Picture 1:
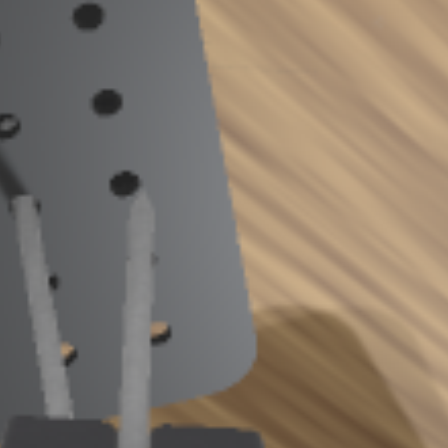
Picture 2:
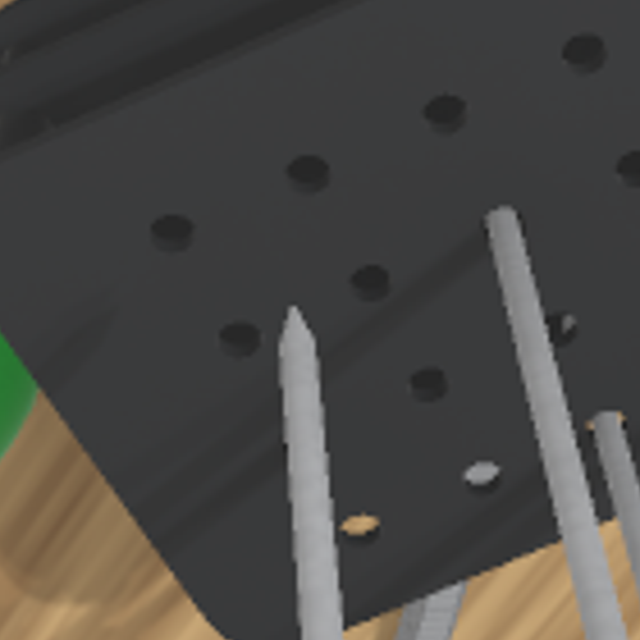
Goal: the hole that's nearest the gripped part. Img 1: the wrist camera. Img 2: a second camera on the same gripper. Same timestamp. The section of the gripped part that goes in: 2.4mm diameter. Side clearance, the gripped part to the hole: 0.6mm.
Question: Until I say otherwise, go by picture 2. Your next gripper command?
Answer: Tilt the gripped part's tail end 11.1° closer to the camera, pivoting on its tip. Shift the gripped part 1.9 mm right and 0.6 mm farther from the camera. Then guide it straight in.
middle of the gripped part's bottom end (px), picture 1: (142, 190)
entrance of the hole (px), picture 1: (107, 103)
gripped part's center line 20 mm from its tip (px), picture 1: (137, 322)
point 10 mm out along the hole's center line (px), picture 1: (121, 158)
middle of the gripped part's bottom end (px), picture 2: (293, 306)
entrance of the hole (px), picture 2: (308, 174)
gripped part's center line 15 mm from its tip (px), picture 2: (309, 479)
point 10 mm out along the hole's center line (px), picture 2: (315, 247)
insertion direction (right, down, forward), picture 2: [-0.14, -0.49, 0.86]
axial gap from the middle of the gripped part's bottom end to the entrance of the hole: 17.8 mm
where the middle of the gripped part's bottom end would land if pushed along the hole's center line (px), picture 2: (282, 170)
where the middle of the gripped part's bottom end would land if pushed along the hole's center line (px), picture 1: (115, 89)
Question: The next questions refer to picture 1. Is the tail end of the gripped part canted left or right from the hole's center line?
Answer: left
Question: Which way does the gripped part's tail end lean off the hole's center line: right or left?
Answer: left
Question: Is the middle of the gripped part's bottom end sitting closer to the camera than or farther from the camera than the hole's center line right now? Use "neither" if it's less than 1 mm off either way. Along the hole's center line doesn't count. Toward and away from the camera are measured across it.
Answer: closer
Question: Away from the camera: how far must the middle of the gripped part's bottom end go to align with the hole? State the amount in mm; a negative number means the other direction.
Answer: 1.5
